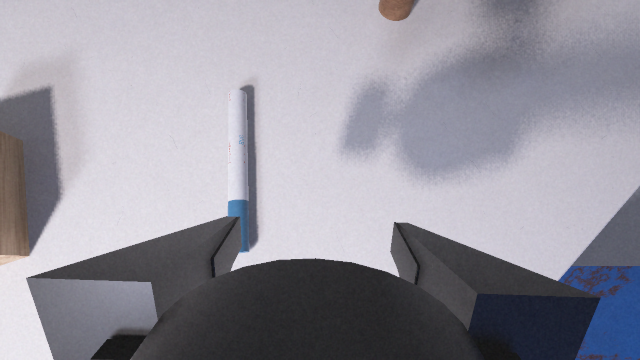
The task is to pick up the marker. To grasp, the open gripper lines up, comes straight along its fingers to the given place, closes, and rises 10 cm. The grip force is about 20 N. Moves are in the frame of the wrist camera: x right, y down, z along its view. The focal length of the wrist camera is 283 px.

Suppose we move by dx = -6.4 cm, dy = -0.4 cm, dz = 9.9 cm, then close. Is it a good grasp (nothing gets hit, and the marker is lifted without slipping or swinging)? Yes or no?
Yes

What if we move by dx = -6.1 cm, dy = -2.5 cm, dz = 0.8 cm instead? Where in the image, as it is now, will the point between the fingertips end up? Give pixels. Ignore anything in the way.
(187, 177)

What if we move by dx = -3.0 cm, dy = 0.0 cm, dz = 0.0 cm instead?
(248, 234)
